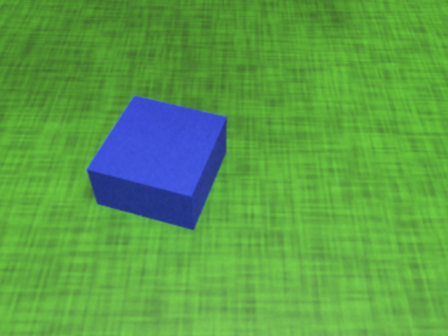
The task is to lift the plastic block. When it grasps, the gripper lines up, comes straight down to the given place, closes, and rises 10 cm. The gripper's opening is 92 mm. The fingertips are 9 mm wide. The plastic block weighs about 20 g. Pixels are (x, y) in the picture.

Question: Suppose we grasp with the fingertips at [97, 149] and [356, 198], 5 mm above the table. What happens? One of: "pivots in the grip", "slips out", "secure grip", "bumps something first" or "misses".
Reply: secure grip
